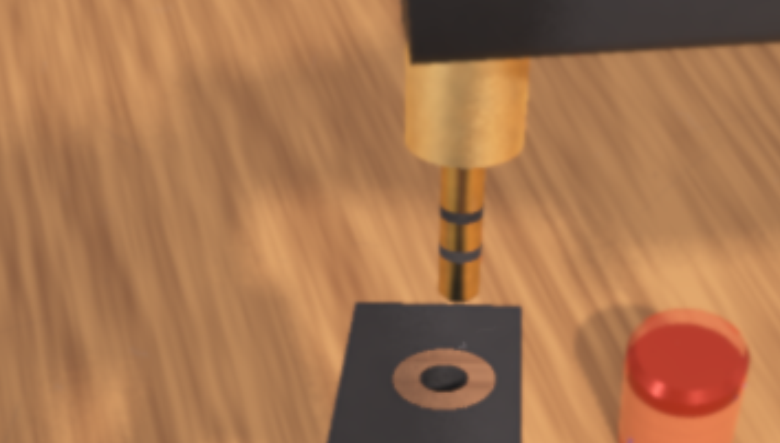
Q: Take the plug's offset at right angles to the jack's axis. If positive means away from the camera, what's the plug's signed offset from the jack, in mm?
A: +2 mm
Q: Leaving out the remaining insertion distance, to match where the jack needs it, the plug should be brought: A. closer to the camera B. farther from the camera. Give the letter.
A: A
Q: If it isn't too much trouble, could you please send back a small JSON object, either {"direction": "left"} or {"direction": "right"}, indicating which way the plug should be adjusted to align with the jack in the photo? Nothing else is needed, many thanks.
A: {"direction": "left"}
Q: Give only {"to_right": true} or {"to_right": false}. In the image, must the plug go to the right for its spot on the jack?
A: {"to_right": false}
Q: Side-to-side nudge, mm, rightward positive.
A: -1 mm
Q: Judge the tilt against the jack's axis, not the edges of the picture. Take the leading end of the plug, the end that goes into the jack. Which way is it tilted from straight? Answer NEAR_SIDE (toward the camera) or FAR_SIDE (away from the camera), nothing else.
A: FAR_SIDE
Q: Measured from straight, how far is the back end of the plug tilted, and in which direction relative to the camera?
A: 2°, toward the camera
